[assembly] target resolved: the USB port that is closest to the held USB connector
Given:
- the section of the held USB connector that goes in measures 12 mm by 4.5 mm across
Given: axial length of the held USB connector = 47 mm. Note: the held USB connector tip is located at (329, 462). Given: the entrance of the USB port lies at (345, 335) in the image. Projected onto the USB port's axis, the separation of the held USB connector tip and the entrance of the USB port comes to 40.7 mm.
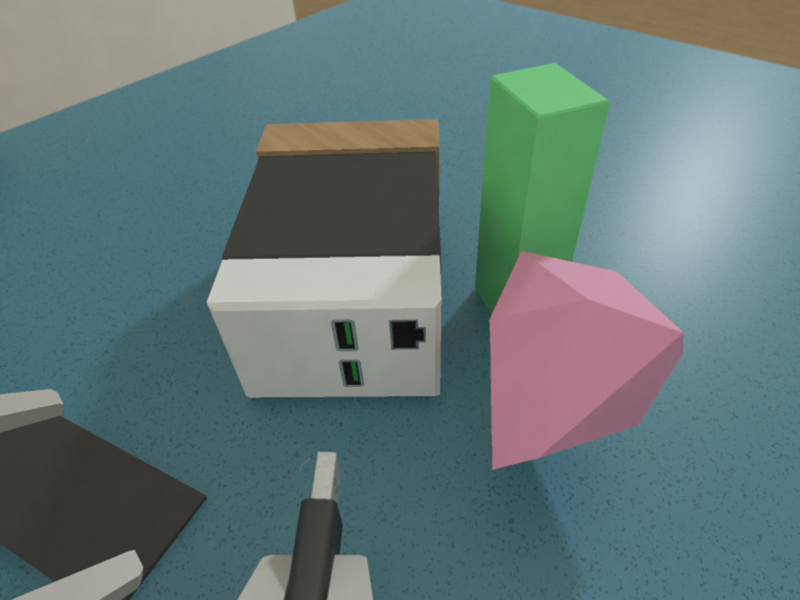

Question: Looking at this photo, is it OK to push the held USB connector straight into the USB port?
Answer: Not yet. Tilt the held USB connector's tail end 5° towards the camera, pivoting on its leading end. Roll it 2° counterclockwise, as seen from its tail end. Then push it straight in.
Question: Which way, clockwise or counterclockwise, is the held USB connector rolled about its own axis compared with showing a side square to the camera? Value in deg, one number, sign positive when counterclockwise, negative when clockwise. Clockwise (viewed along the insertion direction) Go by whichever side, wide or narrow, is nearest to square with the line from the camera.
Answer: +9
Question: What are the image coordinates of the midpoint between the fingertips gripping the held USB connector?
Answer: (316, 562)
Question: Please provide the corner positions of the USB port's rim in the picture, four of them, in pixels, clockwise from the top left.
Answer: (334, 321), (351, 321), (355, 349), (339, 349)
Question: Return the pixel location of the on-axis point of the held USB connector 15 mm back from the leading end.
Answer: (321, 525)
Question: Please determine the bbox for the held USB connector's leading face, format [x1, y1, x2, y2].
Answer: [317, 451, 341, 472]
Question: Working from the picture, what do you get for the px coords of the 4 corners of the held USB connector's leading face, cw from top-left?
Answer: (317, 451), (336, 451), (341, 472), (323, 471)
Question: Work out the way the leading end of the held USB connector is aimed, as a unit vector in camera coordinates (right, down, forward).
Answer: [0.04, -0.77, 0.64]
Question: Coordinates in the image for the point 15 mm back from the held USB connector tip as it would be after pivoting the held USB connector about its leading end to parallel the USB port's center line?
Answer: (322, 523)
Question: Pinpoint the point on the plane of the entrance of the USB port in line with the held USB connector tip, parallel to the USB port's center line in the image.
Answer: (344, 335)
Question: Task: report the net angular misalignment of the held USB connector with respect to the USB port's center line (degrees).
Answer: 5
